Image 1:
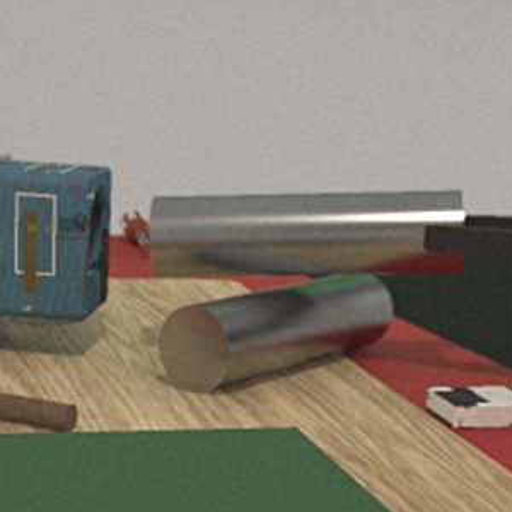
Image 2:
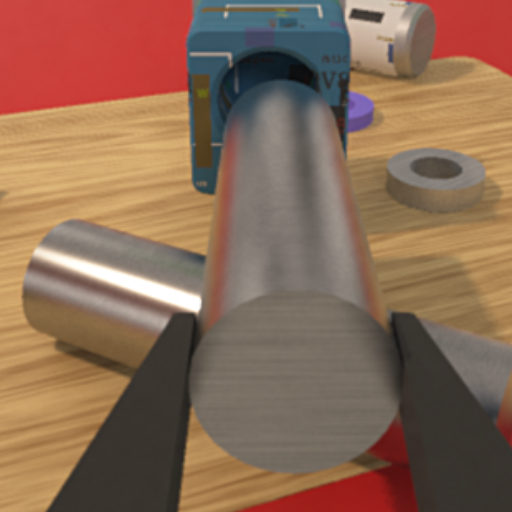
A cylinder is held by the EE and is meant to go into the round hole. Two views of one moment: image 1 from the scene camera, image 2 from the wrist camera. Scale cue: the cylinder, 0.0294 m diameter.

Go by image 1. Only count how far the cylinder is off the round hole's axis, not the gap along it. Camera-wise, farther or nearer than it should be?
Farther
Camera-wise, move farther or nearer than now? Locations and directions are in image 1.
Nearer
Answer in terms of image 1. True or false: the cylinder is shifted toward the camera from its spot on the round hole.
False
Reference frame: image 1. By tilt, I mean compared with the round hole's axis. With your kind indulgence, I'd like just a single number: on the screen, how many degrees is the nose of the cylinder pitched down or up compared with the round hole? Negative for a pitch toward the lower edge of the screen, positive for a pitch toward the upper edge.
-5°
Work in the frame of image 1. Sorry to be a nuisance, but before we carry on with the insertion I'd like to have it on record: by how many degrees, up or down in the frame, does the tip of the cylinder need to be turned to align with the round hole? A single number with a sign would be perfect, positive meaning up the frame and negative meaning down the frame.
+5°
